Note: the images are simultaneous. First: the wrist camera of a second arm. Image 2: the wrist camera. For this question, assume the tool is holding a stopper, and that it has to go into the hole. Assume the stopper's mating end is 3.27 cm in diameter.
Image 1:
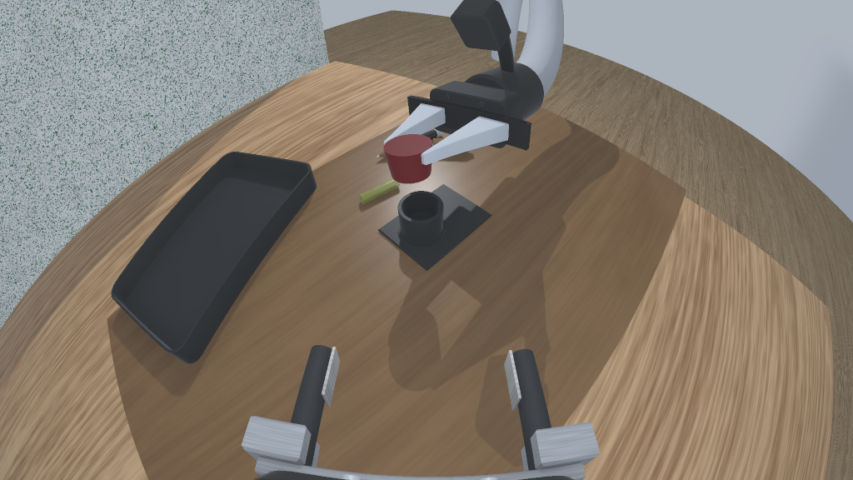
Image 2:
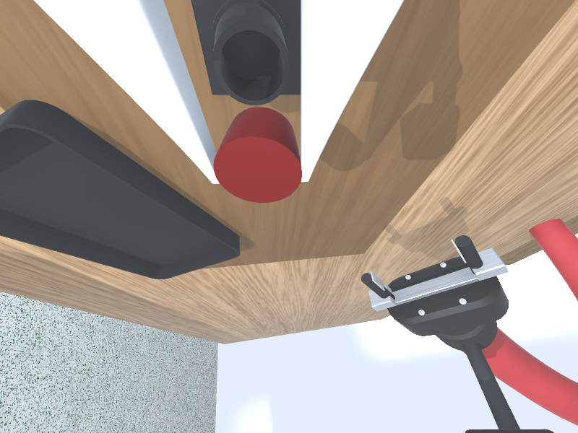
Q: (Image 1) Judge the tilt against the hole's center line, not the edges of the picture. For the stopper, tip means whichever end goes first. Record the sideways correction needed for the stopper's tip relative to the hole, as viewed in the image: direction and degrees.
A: Left, 3°
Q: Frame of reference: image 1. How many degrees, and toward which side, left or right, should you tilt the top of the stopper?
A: 3 degrees, right
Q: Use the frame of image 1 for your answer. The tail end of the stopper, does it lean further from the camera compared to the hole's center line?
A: yes
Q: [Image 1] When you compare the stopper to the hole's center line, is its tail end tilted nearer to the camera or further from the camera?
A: further
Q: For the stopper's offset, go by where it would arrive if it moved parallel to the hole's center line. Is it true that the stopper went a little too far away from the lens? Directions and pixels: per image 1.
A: No
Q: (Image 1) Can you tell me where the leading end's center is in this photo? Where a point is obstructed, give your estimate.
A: (411, 172)
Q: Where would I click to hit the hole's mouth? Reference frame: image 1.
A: (420, 206)
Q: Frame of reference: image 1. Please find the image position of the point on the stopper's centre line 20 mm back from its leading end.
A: (408, 149)
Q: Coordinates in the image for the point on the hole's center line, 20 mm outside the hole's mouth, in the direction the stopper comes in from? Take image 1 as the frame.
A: (419, 188)
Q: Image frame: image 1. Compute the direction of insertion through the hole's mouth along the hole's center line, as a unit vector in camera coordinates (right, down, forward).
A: [0.02, 0.63, 0.78]
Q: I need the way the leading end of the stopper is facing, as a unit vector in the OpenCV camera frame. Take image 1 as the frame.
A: [0.08, 0.72, 0.69]
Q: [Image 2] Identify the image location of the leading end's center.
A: (262, 138)
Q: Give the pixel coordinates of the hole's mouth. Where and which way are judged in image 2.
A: (252, 69)
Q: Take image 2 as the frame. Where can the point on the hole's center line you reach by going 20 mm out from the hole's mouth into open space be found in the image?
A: (254, 90)
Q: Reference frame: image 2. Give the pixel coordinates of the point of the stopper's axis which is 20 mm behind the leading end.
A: (259, 168)
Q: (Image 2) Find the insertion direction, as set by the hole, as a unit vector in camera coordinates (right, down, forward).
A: [-0.14, -0.84, 0.52]
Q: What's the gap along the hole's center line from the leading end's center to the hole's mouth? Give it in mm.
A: 43 mm
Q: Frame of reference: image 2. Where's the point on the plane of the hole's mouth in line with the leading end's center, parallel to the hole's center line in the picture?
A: (257, 88)
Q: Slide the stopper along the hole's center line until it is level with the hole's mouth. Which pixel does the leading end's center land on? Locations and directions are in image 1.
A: (414, 213)
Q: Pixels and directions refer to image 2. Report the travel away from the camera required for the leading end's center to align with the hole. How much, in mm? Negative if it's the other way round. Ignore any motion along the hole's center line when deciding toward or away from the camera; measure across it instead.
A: -10
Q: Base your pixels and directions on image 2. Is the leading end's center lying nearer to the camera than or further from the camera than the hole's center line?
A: further
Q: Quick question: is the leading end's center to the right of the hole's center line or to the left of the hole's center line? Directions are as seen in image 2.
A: right
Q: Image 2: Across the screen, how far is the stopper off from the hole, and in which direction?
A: 2 mm to the right
